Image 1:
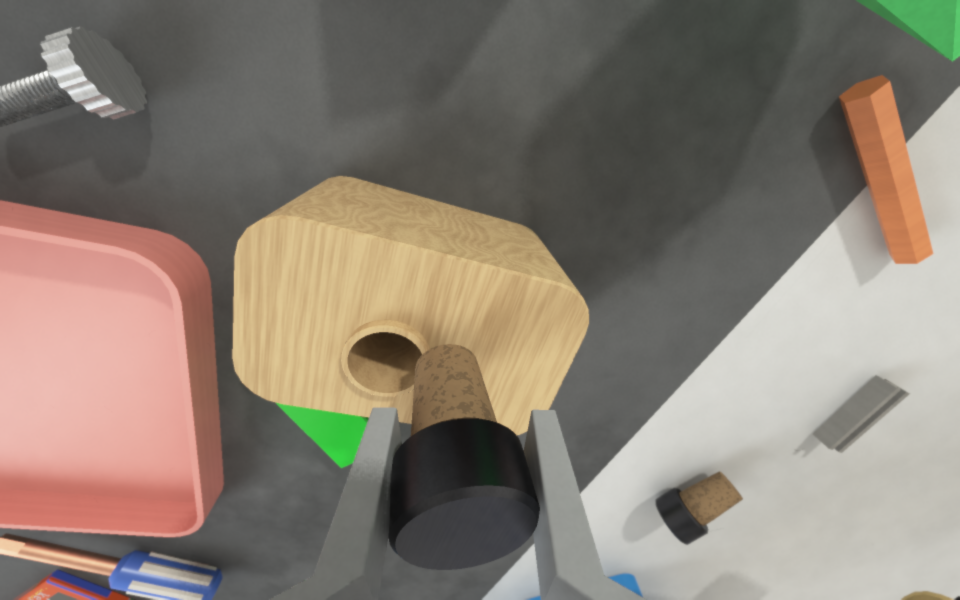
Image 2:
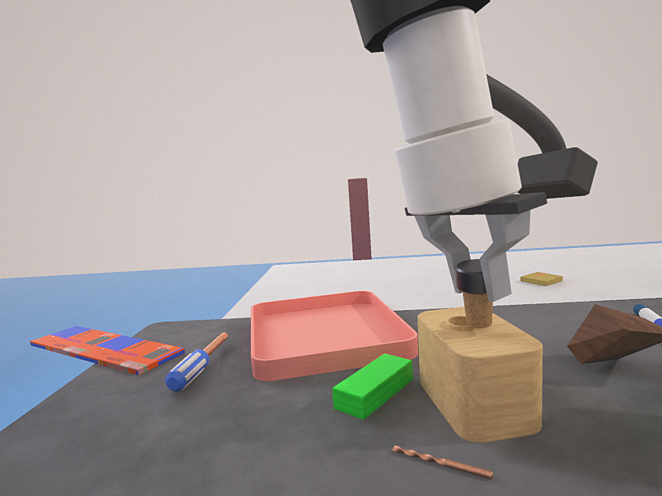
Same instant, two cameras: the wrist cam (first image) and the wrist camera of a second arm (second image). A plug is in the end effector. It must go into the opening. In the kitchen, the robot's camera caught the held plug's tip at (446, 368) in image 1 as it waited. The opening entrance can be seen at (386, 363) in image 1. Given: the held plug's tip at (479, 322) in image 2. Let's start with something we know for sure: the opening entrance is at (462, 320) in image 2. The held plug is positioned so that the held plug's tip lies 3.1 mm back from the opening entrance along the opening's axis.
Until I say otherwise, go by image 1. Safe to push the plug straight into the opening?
Not yet. Swing the plug's tail end 5.2 deg left and 5.7 deg towards the camera, pivoting on its tip. Shift the plug 14.4 mm left and 2.4 mm away from the camera. Then slide it straight in.
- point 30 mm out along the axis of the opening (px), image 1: (362, 470)
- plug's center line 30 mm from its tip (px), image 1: (462, 489)
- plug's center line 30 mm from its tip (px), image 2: (476, 277)
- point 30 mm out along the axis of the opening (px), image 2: (461, 275)
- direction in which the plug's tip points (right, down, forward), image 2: [0.14, 0.95, 0.28]
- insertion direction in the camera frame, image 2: [0.07, 0.98, 0.17]
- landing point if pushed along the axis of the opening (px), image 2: (479, 327)
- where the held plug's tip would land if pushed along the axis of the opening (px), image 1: (446, 360)
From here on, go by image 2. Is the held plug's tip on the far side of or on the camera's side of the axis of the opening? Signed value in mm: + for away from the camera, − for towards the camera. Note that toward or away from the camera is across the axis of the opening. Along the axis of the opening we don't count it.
-10.8
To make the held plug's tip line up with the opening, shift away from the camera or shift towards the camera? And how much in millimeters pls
away, 10.8 mm
